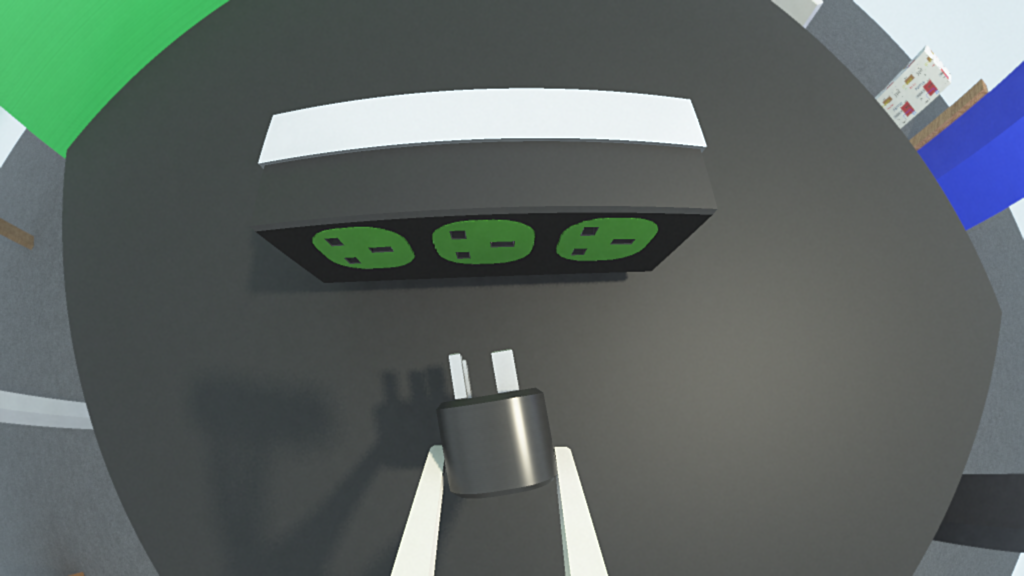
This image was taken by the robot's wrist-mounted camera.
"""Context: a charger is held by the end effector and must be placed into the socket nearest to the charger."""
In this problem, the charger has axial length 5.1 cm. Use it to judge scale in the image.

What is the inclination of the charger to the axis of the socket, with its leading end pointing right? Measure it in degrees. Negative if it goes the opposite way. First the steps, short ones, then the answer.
Leading end at [482, 354]
50 mm back along its center line: [504, 480]
If it were straight, that would be at [487, 481]
The difference has a component of 16.5 px right
At about 2.63 px/mm, that's 16.5 / 2.63 = 6.3 mm
Its back end leans asin(6.3 / 50) = 7° that way, so its leading end points left
So: -7
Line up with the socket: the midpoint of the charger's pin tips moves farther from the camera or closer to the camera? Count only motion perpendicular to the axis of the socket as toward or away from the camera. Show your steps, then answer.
Leading end at [482, 354], socket at [484, 245]
Gap along the axis ≈ 43.7 mm
Pushed straight in, it lands at [479, 248]
Its miss has a component of 3.8 px farther from the camera
Scale that way ≈ 0.91 px/mm
Offset = 3.8 / 0.91 = 4.2 mm
So: closer
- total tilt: 7°
